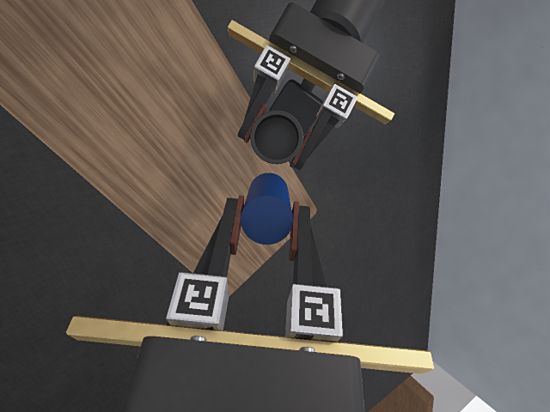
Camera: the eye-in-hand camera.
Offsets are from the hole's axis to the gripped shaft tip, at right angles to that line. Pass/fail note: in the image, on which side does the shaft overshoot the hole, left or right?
Left
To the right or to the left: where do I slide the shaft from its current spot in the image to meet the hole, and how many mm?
To the right, 4.6 mm
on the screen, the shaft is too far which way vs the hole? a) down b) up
a
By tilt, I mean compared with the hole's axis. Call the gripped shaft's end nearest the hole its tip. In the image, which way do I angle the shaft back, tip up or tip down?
Tip down
